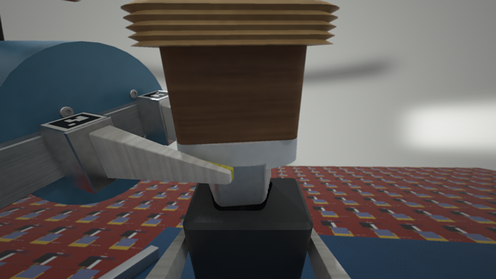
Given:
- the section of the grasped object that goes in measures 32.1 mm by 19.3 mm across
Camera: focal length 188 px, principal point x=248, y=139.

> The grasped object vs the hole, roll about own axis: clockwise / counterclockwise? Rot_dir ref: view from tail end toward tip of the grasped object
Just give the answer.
counterclockwise
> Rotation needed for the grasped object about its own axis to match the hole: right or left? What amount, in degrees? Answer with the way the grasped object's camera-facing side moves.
left, 5°
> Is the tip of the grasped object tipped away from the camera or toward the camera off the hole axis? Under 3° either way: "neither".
neither
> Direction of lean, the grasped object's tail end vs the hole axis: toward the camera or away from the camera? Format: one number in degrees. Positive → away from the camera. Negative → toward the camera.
2
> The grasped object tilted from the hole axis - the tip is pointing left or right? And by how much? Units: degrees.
right, 1°
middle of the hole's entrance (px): x=240, y=194
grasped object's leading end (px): x=240, y=191
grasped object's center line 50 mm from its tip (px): x=236, y=82
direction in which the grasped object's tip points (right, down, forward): [0.01, 0.91, 0.42]
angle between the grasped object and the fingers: 88°
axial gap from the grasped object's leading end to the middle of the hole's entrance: 1.9 mm
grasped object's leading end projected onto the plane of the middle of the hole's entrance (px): x=240, y=194
